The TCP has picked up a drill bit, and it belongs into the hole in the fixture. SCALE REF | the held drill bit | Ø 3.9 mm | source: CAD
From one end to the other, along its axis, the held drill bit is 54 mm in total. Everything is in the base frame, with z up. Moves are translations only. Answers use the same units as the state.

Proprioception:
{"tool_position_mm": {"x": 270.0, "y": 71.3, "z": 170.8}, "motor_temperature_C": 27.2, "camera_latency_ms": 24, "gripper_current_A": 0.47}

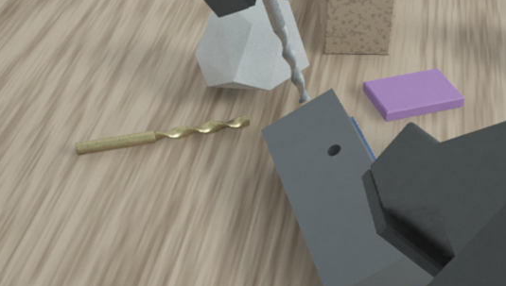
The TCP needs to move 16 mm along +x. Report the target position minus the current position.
{"x": 16.0, "y": 0.0, "z": 0.0}
